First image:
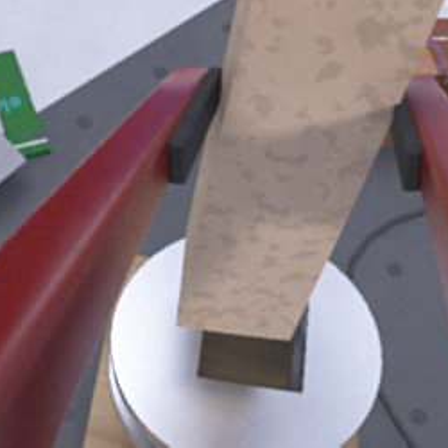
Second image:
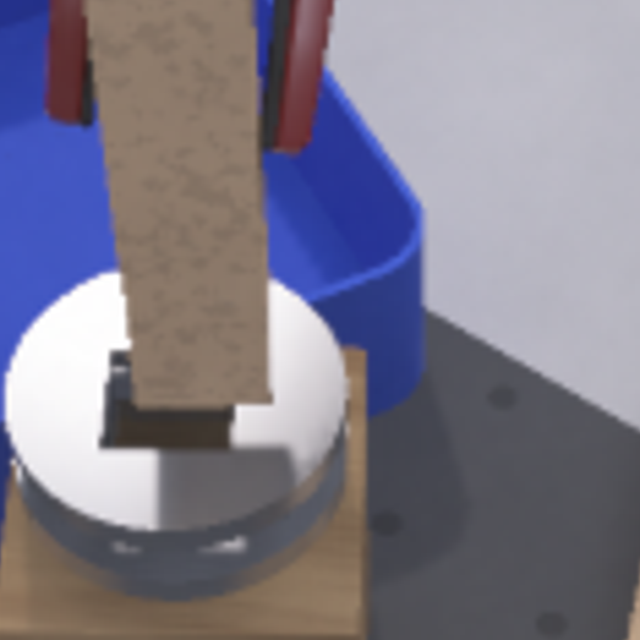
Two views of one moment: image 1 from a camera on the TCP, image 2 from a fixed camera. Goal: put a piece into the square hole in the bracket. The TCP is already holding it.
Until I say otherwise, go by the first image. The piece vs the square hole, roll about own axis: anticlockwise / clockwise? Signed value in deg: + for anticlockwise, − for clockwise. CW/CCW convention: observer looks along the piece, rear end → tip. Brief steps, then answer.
Across its tip, its midline runs from [181, 277] to [290, 292]
Matched to the square hole, that would run from [181, 275] to [290, 294]
So it's rolled about 3° anticlockwise
=> 3
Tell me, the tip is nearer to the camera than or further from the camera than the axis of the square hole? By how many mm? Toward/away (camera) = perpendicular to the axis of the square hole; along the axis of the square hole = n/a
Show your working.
The first image: tip at [236, 285], square hole at [255, 338]
The second image: tip at [204, 352], square hole at [169, 398]
Let g be the gap along the axis, d the offset away from the first image's camera, and s the offset to the right in the first image
s ≈ -8.6 mm
In the first image it looks 9.5 mm out along the axis: 0.43 g + 0.9 d + 0.04 s = 9.5
In the second image it looks 7.8 mm out along the axis: 0.62 g - 0.73 d + 0.28 s = 7.8
Solving: g = 18.8 mm, d = 2.0 mm
=> 2.0 mm further
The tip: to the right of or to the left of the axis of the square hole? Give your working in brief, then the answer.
Tip at [236, 285], square hole at [255, 338]
Gap along the axis ≈ 18.9 mm
Pushed straight in, it lands at [224, 319]
Its miss has a component of 35.8 px to the left
Scale that way ≈ 4.16 px/mm
Offset = 35.8 / 4.16 = 8.6 mm
=> Left
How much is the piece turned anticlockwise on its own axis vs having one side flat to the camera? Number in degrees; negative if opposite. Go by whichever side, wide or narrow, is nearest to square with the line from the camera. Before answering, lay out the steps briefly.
Across its tip, its midline runs from [181, 277] to [290, 292]
Square to the camera, that would run from [183, 267] to [289, 301]
So it's rolled about 12° anticlockwise
=> 12
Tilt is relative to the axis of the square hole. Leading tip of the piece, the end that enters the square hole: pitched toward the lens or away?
Toward the lens
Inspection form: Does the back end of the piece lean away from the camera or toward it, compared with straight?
The back end leans 2° away from the camera.
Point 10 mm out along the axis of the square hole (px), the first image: [262, 322]
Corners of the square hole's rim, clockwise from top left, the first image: [209, 284], [309, 301], [303, 393], [196, 377]
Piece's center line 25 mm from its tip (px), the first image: [255, 226]
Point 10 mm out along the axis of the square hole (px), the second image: [166, 365]
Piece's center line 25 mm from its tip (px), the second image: [196, 268]
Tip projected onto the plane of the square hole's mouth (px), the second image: [209, 414]
